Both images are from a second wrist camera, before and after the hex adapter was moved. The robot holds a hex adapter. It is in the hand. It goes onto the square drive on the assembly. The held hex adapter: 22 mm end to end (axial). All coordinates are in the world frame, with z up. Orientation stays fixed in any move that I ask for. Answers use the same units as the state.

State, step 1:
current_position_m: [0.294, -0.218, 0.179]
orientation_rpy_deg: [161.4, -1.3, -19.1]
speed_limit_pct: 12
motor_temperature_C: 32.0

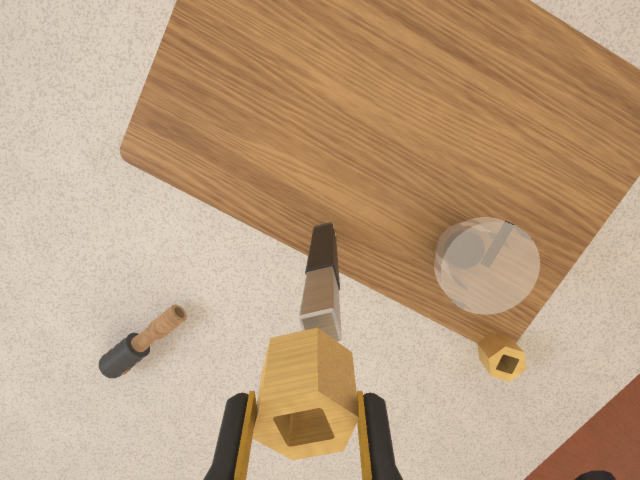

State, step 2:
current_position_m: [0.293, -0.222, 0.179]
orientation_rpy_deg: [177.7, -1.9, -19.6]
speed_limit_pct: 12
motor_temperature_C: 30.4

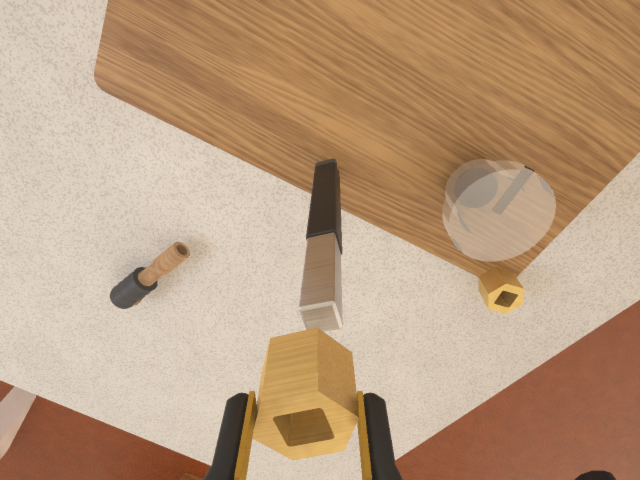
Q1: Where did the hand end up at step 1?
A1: [0.294, -0.218, 0.179]
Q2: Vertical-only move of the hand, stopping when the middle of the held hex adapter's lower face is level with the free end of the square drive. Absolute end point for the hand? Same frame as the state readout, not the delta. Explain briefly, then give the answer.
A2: Now at [0.293, -0.222, 0.179]
Move by [0.000, 0.000, -0.016]
x: 0.293 + 0.000 = 0.293
y: -0.222 + 0.000 = -0.222
z: 0.179 - 0.016 = 0.163
So: [0.293, -0.222, 0.163]
